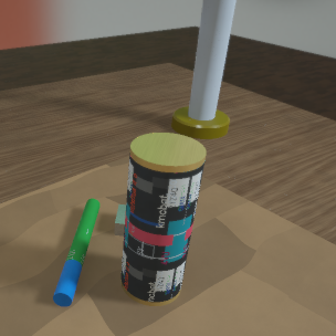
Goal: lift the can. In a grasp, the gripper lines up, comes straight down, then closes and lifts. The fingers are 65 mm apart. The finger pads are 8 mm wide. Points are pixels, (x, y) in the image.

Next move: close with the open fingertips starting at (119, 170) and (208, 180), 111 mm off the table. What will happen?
It's held firmly, and lifts cleanly.
